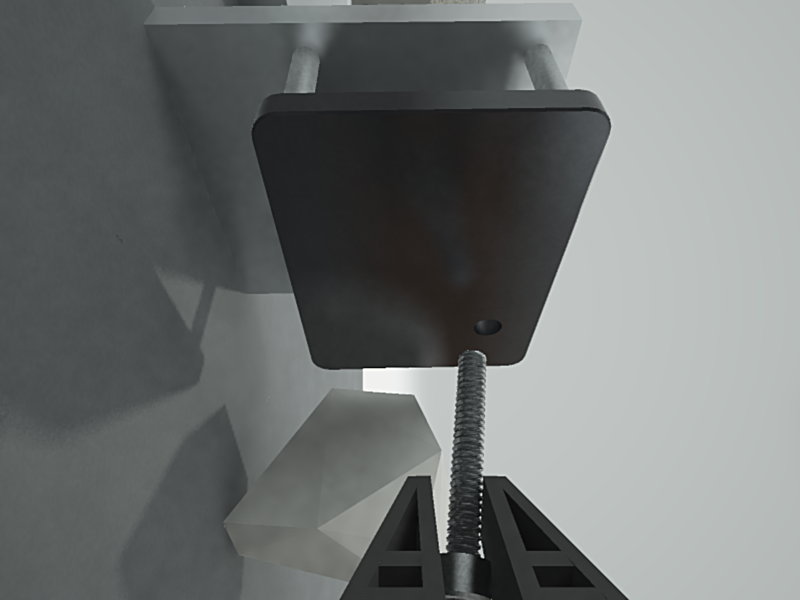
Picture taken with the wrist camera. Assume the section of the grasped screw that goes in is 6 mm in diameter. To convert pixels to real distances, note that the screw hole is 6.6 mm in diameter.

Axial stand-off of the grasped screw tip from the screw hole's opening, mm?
11.0 mm
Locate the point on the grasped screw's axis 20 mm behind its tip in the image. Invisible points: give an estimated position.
(468,447)
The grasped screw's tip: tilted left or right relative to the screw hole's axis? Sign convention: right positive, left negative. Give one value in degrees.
9
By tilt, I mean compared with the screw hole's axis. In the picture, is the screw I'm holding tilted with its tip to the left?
No
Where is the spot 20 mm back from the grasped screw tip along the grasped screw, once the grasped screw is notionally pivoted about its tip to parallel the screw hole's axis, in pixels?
(485,449)
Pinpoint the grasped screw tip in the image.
(472,357)
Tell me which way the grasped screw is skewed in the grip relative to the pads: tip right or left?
right
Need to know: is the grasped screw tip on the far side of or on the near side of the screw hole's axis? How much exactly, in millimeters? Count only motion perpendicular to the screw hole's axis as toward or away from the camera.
near side, 5.9 mm
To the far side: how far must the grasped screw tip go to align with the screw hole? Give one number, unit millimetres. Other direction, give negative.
5.9
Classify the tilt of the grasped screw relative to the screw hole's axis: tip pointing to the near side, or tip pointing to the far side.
far side
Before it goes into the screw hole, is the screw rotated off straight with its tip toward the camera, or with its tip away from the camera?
It's rotated with its tip away from the camera.
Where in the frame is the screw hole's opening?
(487,327)
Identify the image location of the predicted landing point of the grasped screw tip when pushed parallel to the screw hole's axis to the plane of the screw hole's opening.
(466,315)
